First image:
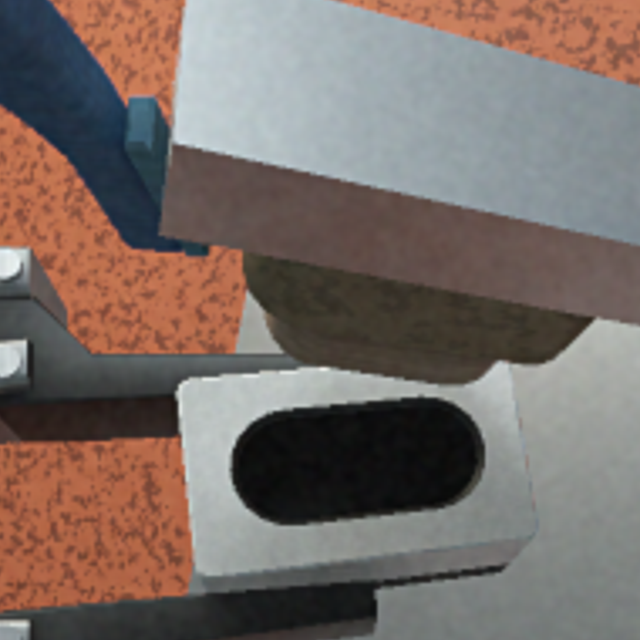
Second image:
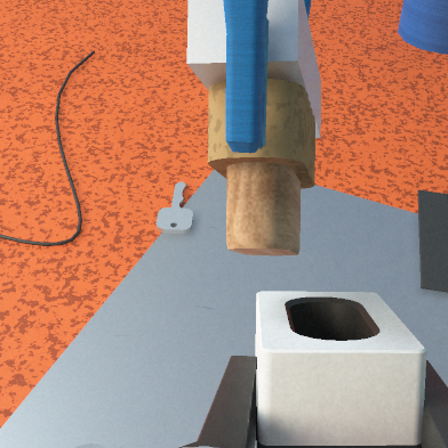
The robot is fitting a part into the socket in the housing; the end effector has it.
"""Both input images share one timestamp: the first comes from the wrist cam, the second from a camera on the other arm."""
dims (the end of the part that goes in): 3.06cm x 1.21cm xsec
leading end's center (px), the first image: x=381, y=335
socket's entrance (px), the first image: x=360, y=459
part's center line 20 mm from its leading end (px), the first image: x=429, y=258
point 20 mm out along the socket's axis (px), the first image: x=369, y=407
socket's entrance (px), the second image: x=329, y=315
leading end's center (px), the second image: x=265, y=252
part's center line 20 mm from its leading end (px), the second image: x=266, y=153
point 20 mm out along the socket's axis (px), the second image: x=332, y=215
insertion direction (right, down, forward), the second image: [-0.02, 0.99, 0.13]
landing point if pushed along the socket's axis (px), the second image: x=264, y=310
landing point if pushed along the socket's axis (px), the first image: x=375, y=371
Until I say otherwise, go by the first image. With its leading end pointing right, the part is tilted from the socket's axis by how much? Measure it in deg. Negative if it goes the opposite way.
-11
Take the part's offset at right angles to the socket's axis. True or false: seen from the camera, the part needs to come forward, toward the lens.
True
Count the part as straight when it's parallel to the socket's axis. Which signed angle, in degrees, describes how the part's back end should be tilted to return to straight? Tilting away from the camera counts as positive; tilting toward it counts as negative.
-4°
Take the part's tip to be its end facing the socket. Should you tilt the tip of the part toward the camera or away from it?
away
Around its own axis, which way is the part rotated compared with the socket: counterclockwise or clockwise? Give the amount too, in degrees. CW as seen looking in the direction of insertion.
10° clockwise
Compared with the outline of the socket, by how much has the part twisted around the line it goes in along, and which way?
Clockwise, 10°.
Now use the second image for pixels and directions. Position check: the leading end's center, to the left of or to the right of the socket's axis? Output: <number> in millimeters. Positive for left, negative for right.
13
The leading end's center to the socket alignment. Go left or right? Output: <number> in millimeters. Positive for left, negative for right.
-13
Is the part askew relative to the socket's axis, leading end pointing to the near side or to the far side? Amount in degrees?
12° to the near side
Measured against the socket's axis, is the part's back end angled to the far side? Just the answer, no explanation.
yes
